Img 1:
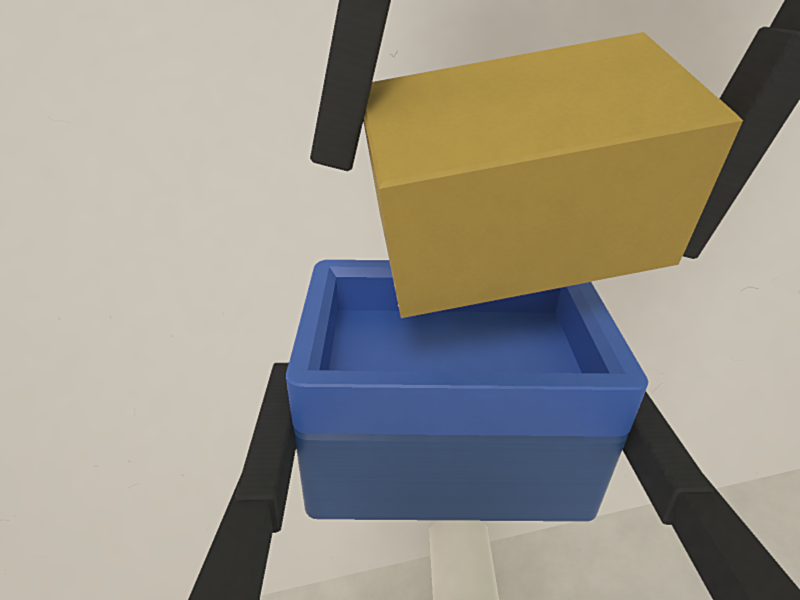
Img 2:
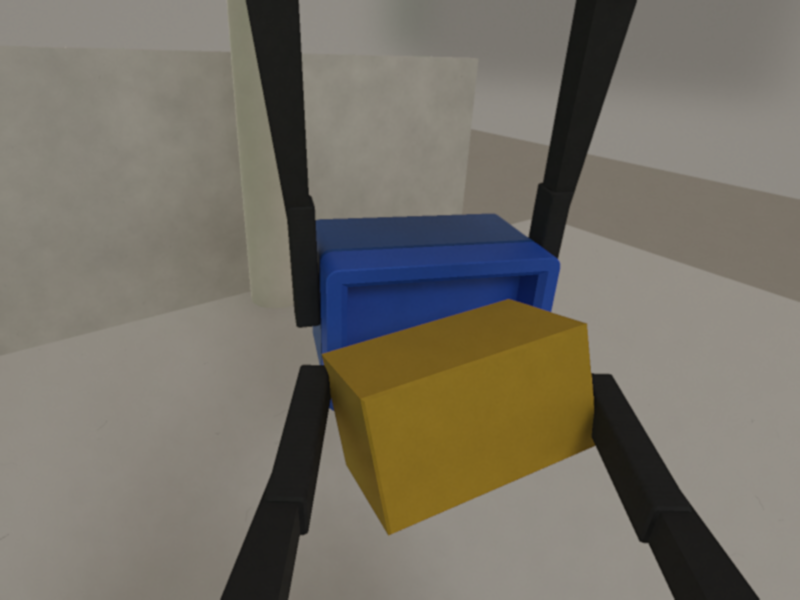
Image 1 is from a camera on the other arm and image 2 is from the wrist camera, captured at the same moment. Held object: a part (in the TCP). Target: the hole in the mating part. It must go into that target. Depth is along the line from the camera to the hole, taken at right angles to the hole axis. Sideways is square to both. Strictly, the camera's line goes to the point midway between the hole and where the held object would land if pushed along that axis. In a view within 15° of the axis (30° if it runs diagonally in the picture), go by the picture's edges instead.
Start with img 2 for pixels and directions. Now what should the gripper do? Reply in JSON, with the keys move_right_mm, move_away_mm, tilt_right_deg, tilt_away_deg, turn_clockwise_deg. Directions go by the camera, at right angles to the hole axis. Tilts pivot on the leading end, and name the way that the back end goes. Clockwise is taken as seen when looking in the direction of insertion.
{"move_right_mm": 9.6, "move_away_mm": 4.9, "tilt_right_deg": -14, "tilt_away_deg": 10, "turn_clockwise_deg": 8}
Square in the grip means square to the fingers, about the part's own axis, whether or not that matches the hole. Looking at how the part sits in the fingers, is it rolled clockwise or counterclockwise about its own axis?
counterclockwise
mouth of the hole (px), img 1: (457, 312)
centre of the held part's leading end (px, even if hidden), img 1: (515, 239)
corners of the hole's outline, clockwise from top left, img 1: (335, 270), (564, 273), (612, 367), (318, 363)
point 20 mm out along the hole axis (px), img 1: (465, 234)
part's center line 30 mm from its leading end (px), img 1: (527, 107)
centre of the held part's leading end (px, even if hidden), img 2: (429, 378)
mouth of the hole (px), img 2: (444, 336)
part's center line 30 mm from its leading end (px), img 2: (489, 422)
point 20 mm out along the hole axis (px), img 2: (468, 374)
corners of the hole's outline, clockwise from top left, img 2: (348, 290), (541, 276), (523, 374), (347, 395)
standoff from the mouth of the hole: 19 mm
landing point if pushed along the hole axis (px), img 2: (410, 341)
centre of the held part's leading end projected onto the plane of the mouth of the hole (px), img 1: (503, 312)
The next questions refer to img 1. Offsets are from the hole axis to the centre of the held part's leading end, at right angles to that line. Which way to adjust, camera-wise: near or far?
Near.
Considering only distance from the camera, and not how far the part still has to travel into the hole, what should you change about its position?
Move it closer to the camera
